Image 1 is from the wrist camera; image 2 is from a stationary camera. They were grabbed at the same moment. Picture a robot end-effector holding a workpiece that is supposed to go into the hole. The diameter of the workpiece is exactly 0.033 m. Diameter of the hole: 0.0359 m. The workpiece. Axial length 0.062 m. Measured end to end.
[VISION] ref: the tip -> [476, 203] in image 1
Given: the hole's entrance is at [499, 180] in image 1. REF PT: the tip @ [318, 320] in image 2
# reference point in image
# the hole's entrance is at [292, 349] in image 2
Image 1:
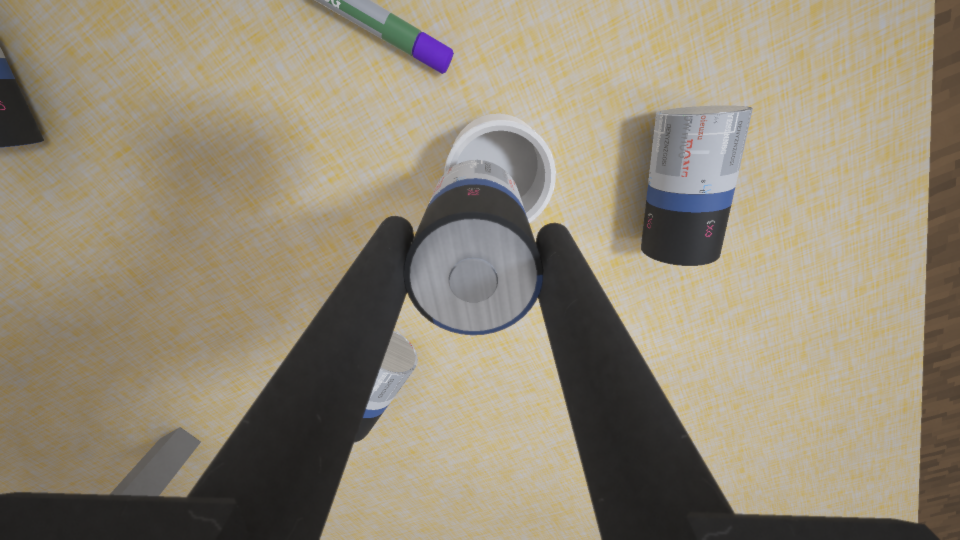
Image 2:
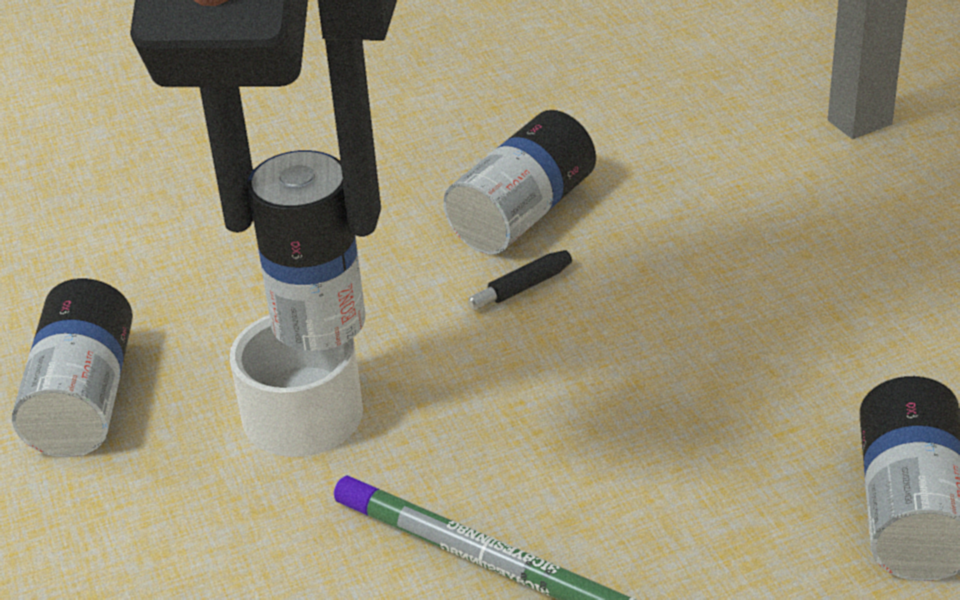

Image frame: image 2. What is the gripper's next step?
Move the workpiece 11 mm left and 5 mm towards the camera. Then slide it straight in.
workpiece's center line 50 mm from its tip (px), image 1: [474, 259]
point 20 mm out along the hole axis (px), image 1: [502, 193]
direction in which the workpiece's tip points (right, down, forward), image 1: [0.00, -0.45, 0.89]
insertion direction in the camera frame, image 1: [0.00, -0.45, 0.89]
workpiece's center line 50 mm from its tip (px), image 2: [301, 205]
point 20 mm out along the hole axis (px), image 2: [284, 305]
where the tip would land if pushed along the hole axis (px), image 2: [320, 335]
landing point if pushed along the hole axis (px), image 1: [476, 198]
